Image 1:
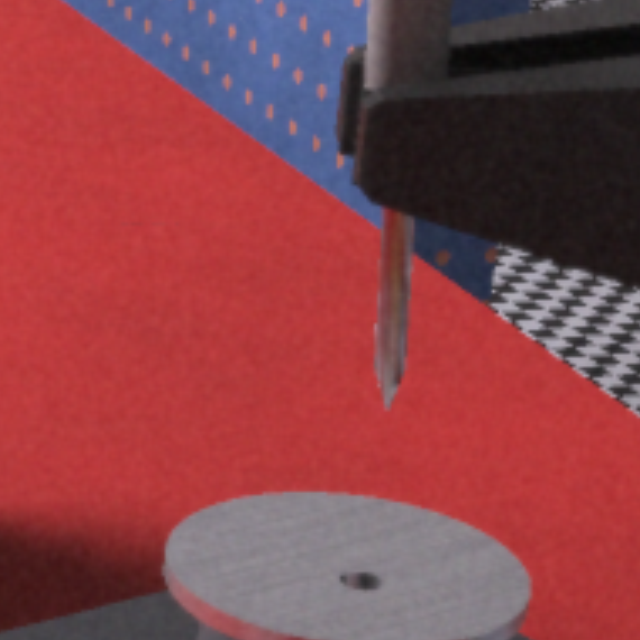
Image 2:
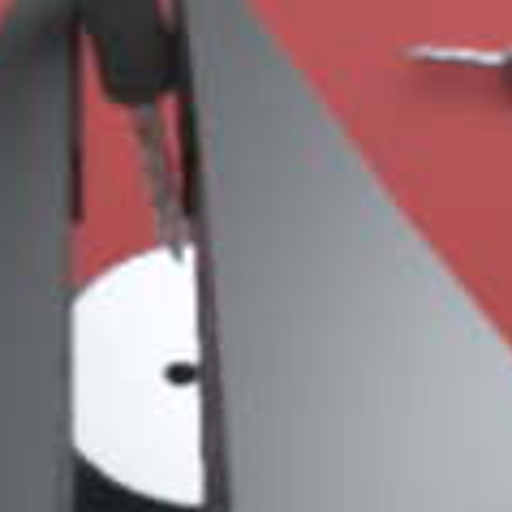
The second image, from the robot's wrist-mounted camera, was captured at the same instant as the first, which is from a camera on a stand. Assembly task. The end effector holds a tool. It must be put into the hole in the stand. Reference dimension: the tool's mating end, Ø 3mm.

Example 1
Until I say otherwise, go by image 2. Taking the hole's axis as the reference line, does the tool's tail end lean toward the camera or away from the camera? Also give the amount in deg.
4.7° away
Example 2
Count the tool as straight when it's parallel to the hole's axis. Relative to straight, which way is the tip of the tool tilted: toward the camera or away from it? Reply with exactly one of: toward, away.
toward
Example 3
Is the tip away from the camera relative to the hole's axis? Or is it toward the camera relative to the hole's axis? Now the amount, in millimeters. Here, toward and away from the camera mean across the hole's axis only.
0 mm
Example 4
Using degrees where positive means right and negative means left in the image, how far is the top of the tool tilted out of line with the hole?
-9.9°
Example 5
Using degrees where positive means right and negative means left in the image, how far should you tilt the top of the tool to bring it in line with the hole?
9.9°
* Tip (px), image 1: [387, 407]
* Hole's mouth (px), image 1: [361, 581]
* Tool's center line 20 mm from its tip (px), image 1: [398, 223]
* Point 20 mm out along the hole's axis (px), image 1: [384, 392]
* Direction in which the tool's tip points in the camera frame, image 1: [-0.01, 0.83, 0.56]
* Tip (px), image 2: [180, 268]
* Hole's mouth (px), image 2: [180, 373]
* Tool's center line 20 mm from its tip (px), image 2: [147, 118]
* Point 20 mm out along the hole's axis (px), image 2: [184, 256]
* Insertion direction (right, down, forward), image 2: [0.09, 0.77, 0.63]
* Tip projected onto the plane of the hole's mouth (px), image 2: [177, 376]
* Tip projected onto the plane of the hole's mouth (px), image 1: [366, 582]
